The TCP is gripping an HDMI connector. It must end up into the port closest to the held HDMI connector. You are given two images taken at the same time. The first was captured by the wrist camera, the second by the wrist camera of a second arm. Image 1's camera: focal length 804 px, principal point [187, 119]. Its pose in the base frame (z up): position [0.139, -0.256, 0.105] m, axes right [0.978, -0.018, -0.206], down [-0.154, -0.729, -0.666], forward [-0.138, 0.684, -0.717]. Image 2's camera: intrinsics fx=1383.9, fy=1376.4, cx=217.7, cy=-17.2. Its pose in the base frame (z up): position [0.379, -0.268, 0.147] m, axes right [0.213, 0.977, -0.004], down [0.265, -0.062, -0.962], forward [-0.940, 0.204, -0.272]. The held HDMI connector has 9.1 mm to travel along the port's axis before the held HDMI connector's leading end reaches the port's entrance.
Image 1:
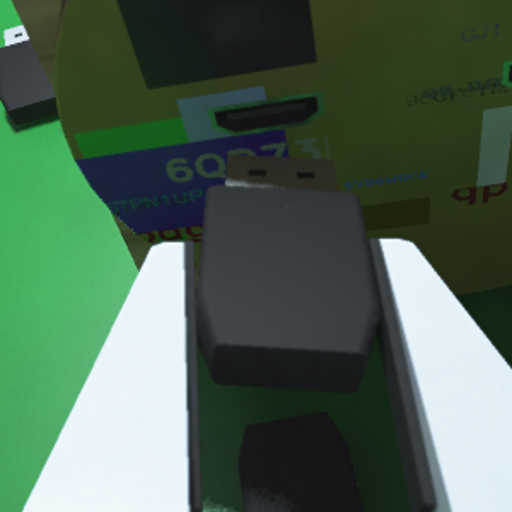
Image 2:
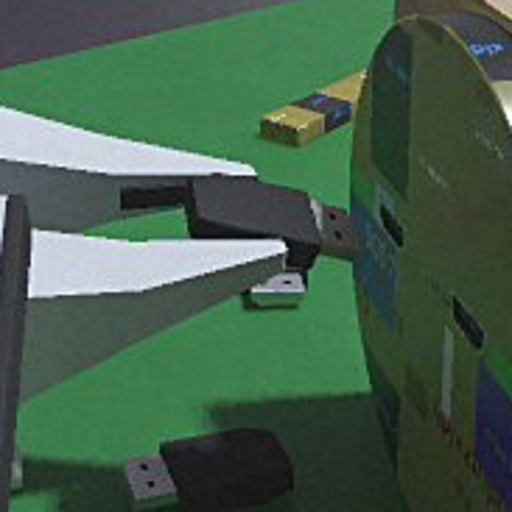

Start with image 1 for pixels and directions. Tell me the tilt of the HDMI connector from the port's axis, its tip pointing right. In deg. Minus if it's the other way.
+3

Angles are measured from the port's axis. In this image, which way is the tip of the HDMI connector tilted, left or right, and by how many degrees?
Right, 3 degrees

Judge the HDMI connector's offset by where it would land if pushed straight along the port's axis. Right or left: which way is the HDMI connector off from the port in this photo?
It's off to the right.

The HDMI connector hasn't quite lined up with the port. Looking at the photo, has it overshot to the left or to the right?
It has overshot to the right.

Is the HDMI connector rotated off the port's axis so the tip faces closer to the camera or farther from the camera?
Farther

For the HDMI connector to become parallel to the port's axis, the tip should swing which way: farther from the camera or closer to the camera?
Closer

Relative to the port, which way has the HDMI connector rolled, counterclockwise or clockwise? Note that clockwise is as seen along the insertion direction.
Clockwise

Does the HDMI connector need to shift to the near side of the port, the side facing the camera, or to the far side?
near

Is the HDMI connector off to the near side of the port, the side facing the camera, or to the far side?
far

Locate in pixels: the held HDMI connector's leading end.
[279, 169]

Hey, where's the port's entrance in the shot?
[267, 115]

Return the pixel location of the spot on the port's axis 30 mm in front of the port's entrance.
[289, 305]

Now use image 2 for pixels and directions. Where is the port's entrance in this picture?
[392, 227]

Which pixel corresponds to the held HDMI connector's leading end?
[350, 238]

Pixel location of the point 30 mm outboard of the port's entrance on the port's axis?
[249, 242]

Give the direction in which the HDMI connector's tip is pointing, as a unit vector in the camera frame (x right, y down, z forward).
[0.94, 0.23, 0.24]

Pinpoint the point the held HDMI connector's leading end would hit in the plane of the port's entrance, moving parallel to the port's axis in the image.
[393, 233]

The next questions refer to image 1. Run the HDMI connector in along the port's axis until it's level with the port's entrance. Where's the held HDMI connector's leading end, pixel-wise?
[273, 119]

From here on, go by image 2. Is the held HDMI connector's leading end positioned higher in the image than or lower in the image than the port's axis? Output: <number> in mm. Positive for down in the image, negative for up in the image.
+1.3
